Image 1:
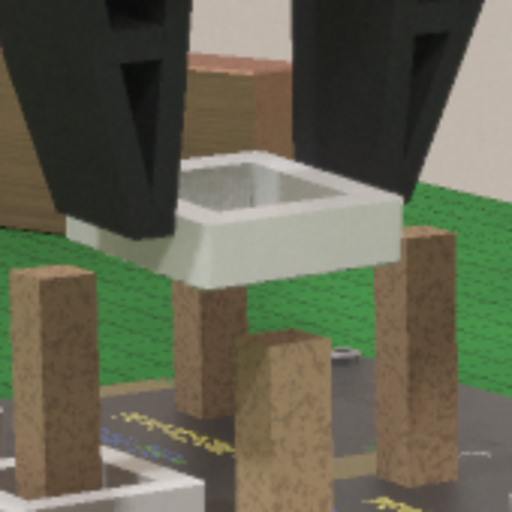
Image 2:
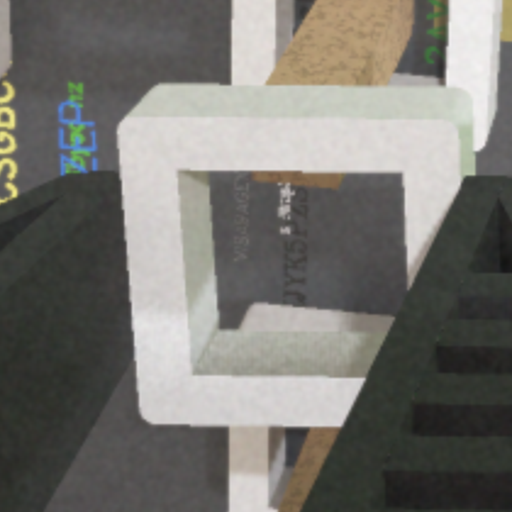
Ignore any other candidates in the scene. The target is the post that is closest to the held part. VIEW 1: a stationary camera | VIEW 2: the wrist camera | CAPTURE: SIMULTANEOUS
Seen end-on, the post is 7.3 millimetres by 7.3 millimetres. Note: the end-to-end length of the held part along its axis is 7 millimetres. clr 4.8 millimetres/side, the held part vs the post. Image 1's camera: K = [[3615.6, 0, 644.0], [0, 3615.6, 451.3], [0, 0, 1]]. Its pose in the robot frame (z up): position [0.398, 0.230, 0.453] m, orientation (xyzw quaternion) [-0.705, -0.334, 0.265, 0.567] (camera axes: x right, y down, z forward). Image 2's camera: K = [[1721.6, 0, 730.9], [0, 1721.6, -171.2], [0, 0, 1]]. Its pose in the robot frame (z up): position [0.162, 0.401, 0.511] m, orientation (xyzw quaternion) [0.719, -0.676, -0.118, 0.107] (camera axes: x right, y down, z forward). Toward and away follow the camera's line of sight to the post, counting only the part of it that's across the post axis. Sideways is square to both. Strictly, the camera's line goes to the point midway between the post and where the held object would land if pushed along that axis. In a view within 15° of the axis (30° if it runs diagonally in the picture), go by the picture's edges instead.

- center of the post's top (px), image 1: x=281, y=337
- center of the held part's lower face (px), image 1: x=232, y=250
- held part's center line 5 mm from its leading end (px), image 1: x=234, y=203
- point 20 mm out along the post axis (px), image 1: x=278, y=146
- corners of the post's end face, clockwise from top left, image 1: x=233, y=336, x=293, y=328, x=330, y=339, x=270, y=346
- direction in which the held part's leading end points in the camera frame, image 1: [-0.06, 0.96, 0.29]
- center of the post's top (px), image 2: x=295, y=146
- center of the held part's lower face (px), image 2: x=318, y=234
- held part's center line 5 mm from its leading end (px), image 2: x=302, y=264
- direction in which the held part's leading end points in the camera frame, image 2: [0.02, -0.22, 0.97]
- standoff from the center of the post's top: 0.009 m
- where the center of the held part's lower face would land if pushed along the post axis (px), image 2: x=346, y=175
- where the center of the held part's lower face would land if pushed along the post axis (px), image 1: x=234, y=338

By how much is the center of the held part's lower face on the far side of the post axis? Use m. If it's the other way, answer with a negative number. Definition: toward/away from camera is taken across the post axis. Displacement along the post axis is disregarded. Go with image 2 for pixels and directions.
+0.001

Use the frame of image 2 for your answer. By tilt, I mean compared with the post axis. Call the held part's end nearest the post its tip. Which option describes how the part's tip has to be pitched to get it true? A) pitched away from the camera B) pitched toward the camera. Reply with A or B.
B

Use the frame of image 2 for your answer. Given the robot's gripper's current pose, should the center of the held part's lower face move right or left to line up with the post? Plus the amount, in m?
0.005 m left

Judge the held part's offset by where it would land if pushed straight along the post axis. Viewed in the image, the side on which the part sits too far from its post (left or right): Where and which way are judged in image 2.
Right

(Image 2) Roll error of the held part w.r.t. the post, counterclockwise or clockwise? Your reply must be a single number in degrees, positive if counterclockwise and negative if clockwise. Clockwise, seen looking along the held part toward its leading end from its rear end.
+5

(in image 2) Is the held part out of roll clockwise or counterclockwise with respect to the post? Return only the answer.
counterclockwise
